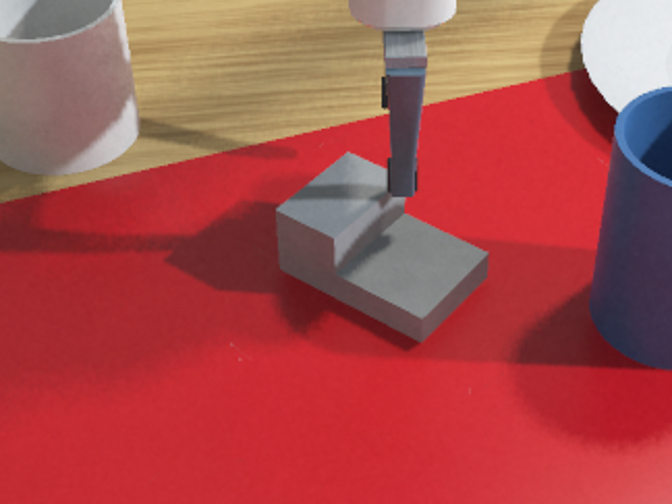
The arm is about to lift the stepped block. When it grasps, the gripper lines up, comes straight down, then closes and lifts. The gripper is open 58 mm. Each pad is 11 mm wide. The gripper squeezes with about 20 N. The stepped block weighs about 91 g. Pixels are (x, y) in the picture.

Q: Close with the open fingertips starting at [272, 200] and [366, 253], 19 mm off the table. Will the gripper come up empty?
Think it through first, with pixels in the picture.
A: Way in: clear.
The fingers overlap it by 17 mm from their tips.
Width at the pads: 32 mm
Once gripped, the pads press on it head-on.
Weight: about 91 g
Center of mass: [368, 242], 18 mm horizontally from the middle of where it's gripped
The pads can hold that.
Answer: No.
